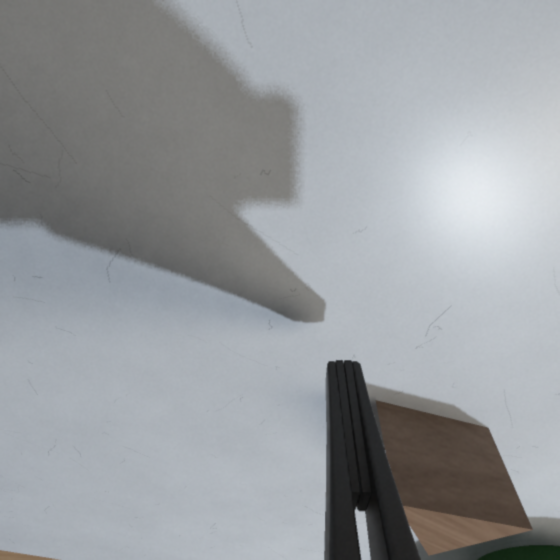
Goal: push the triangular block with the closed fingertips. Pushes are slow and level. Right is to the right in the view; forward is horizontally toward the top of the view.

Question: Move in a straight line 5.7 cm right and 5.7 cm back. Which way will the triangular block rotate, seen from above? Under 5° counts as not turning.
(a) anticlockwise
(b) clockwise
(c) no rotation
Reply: b
